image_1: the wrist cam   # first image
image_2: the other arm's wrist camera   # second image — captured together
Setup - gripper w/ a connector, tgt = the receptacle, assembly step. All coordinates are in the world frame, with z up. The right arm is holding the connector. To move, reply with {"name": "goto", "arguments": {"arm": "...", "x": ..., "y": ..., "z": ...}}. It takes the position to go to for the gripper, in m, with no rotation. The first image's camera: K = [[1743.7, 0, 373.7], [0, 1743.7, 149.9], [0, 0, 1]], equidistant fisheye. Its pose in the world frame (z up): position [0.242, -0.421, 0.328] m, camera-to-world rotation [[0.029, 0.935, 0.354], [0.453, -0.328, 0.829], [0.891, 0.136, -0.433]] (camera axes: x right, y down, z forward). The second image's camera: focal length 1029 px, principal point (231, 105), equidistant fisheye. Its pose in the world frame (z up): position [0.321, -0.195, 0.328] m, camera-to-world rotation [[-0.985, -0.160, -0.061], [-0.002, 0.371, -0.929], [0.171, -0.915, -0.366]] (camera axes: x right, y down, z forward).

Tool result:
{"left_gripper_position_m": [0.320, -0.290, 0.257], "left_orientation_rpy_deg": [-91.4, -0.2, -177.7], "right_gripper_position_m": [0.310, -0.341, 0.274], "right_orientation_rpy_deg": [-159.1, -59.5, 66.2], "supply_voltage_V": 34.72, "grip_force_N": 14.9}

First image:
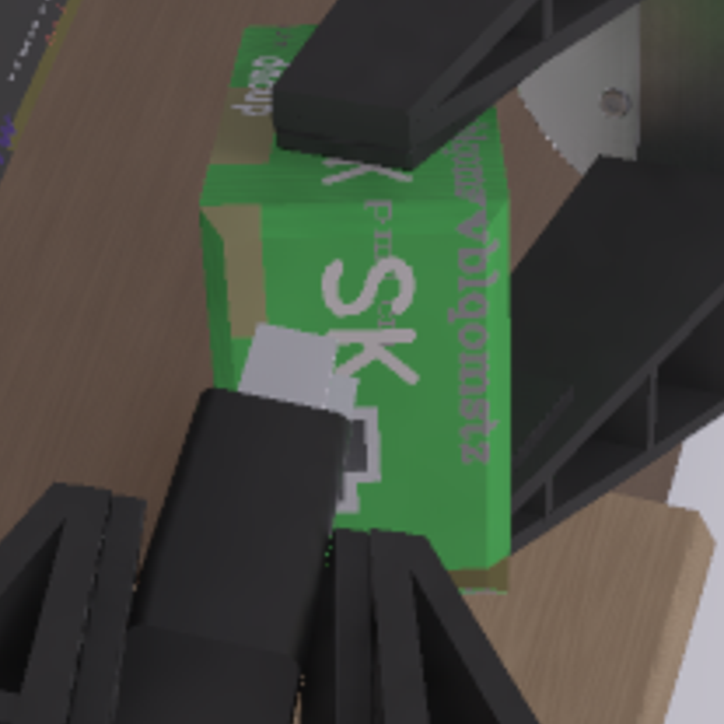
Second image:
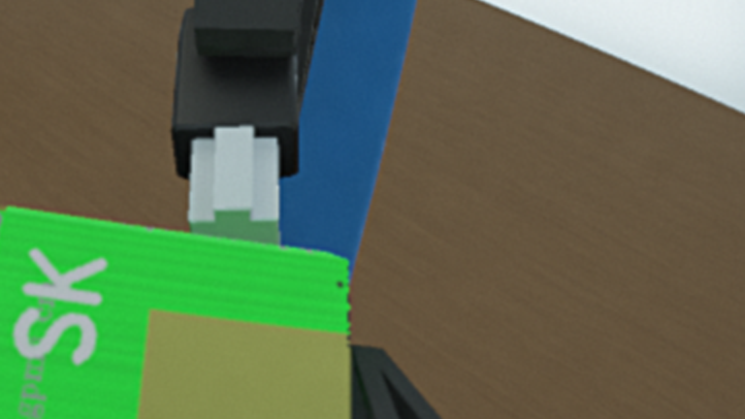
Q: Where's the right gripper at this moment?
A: [0.310, -0.341, 0.274]

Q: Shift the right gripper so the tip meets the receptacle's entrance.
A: {"name": "goto", "arguments": {"arm": "right", "x": 0.323, "y": -0.330, "z": 0.268}}

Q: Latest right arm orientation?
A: [-159.1, -59.5, 66.2]
